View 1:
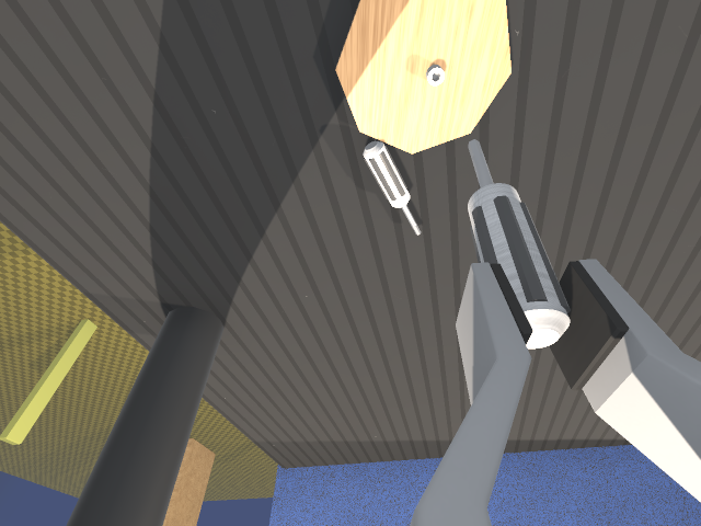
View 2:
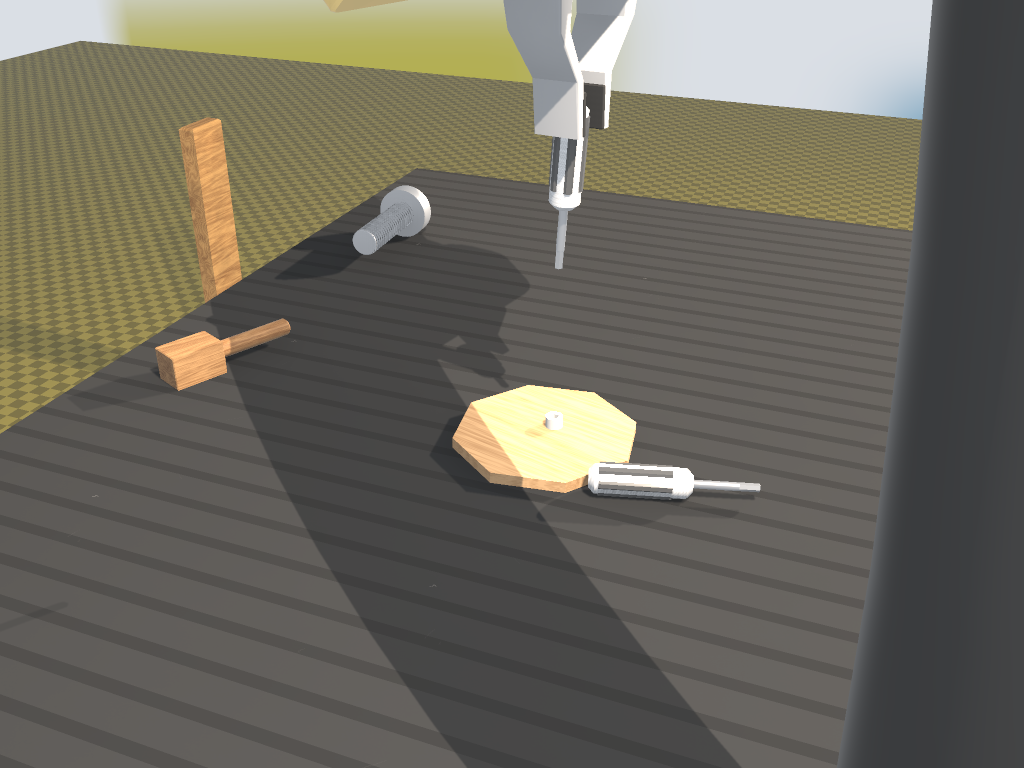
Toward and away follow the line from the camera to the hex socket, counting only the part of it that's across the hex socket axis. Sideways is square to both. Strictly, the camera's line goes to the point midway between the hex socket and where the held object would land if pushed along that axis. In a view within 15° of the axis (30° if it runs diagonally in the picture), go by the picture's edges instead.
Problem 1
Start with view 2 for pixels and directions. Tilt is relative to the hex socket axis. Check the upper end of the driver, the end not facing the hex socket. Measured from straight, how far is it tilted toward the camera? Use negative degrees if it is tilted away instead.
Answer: 5°

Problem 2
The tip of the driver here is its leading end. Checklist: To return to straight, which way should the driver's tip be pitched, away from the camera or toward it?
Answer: The tip should be pitched 5° toward the camera.

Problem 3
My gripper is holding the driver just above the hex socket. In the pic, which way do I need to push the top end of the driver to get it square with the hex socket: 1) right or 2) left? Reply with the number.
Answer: 2

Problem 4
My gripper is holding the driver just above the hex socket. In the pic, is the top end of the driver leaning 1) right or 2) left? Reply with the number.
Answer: 1

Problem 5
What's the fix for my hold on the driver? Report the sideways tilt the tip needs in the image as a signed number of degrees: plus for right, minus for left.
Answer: 3°
